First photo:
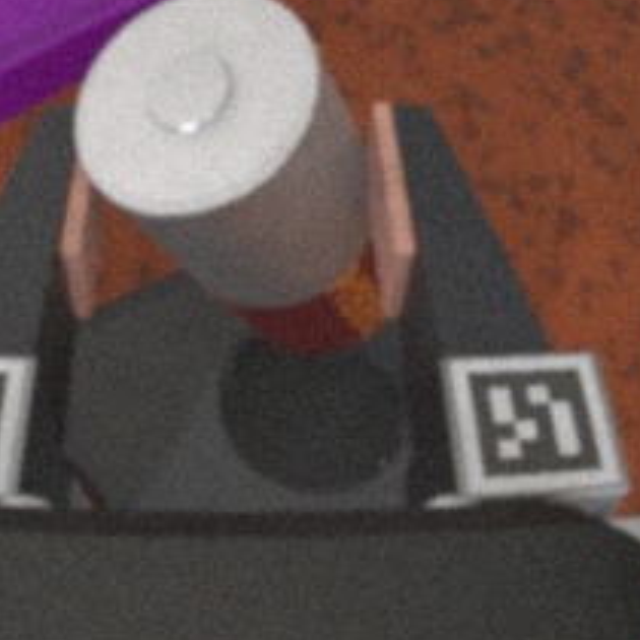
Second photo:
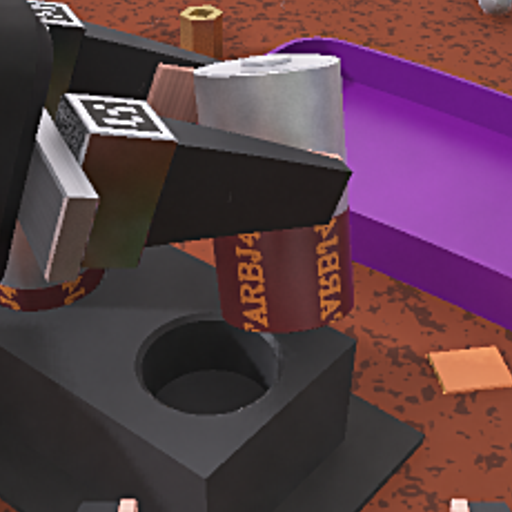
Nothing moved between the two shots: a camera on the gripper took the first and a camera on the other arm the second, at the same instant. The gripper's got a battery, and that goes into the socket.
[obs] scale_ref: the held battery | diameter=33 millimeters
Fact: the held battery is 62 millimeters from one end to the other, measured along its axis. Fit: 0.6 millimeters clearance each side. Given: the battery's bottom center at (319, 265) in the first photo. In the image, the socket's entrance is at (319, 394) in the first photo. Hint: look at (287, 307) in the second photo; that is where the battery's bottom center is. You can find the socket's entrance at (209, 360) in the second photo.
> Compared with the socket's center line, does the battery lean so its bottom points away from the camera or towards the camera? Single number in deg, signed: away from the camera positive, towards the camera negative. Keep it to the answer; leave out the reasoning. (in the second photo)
-19
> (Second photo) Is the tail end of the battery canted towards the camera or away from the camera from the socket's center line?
Away
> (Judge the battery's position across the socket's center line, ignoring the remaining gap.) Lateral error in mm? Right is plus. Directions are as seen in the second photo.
19 mm
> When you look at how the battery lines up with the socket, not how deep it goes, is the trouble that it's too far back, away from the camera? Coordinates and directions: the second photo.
Yes
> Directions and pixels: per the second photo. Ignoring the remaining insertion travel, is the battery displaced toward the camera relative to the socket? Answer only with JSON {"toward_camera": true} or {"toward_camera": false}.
{"toward_camera": false}
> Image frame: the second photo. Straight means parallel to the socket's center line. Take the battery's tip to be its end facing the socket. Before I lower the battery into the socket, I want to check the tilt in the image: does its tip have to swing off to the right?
No
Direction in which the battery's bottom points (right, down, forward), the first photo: [0.34, 0.45, 0.83]
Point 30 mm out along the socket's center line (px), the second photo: (206, 266)
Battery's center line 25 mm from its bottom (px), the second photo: (279, 211)
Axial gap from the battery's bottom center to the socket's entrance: 10 mm
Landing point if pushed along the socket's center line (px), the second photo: (286, 336)
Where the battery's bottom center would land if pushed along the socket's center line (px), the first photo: (315, 283)
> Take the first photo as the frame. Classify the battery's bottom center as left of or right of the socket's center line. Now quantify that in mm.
7 mm left
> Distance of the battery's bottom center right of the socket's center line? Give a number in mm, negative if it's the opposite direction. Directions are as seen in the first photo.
-7
